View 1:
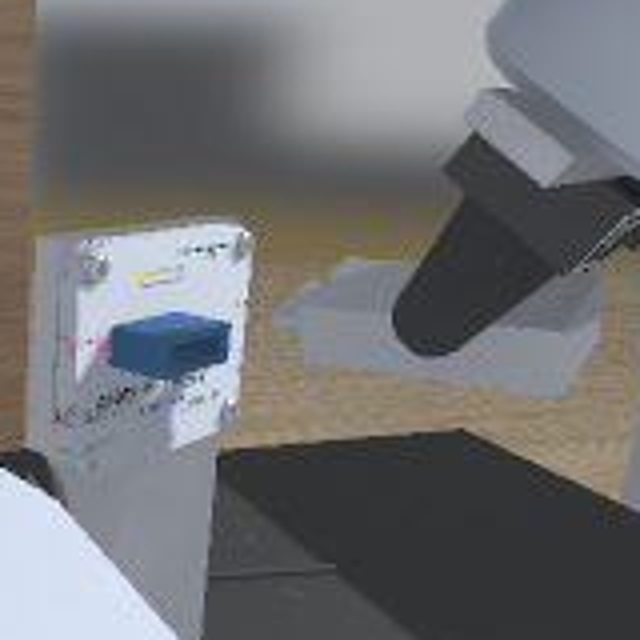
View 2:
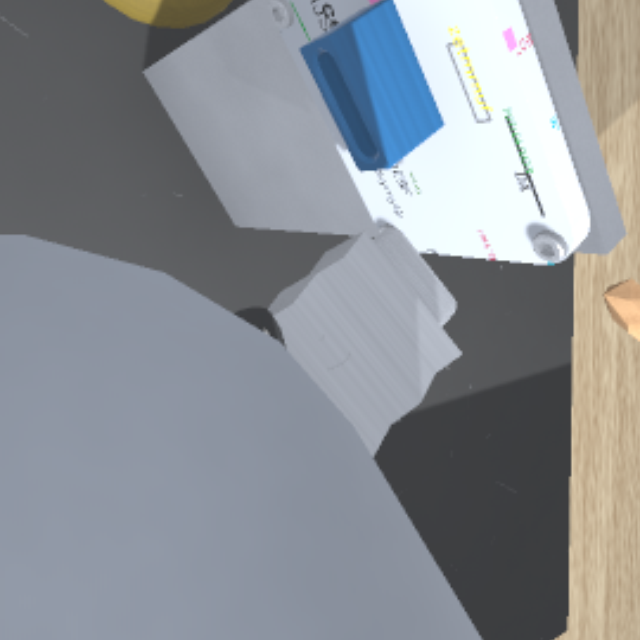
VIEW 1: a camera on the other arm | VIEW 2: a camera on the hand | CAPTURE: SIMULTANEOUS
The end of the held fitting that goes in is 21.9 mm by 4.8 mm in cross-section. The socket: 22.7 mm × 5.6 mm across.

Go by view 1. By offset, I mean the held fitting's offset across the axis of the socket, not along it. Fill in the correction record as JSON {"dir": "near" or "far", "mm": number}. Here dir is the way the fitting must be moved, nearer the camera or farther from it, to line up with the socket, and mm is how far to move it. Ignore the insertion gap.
{"dir": "near", "mm": 30.3}
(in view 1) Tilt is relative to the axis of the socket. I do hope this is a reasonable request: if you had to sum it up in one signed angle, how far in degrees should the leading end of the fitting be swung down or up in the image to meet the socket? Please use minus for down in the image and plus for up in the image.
+5°
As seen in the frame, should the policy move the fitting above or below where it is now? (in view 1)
Below
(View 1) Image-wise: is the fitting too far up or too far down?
Too far up
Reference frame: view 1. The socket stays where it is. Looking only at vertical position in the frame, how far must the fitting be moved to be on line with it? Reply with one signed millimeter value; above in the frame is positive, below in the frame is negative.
-16.0 mm
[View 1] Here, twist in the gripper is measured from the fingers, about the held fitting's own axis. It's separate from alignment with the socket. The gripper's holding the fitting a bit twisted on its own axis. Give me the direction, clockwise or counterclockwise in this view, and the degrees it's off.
Counterclockwise, 19°
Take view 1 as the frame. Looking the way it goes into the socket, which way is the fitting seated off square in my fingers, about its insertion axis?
Counterclockwise
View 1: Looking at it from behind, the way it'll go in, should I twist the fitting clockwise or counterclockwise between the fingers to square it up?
clockwise
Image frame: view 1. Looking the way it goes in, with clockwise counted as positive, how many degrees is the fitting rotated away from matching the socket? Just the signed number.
-19
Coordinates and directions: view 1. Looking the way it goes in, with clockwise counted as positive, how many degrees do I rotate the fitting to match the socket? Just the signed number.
+19
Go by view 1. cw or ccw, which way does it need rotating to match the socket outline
cw
